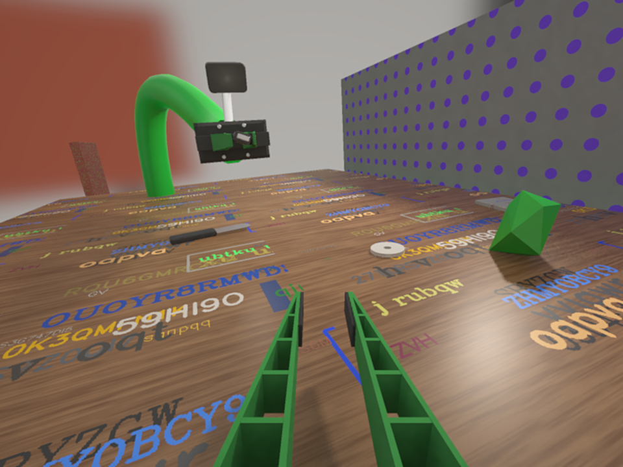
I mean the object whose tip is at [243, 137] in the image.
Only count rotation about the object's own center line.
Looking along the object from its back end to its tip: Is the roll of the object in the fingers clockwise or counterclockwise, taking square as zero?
counterclockwise
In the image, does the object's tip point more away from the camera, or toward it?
toward
